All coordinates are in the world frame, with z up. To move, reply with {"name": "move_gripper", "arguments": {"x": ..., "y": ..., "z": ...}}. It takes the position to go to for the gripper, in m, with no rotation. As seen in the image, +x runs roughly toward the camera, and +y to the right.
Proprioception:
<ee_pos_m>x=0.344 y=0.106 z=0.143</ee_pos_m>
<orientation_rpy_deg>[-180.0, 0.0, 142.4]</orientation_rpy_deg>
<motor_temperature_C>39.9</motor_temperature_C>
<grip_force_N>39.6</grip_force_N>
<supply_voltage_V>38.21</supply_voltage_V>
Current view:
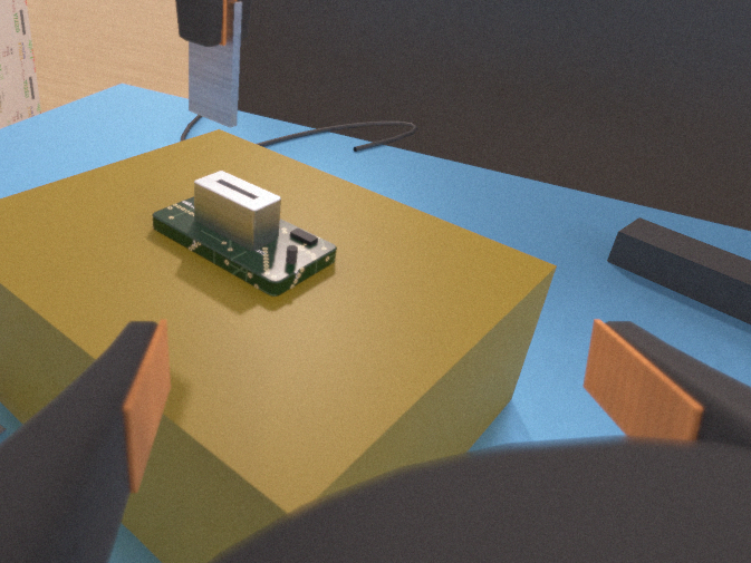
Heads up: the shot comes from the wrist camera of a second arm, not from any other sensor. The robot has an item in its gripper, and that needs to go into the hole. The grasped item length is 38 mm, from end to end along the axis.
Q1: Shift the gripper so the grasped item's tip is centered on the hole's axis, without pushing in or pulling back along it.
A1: {"name": "move_gripper", "arguments": {"x": 0.339, "y": 0.114, "z": 0.143}}

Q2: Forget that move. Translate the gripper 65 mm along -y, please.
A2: {"name": "move_gripper", "arguments": {"x": 0.344, "y": 0.041, "z": 0.143}}
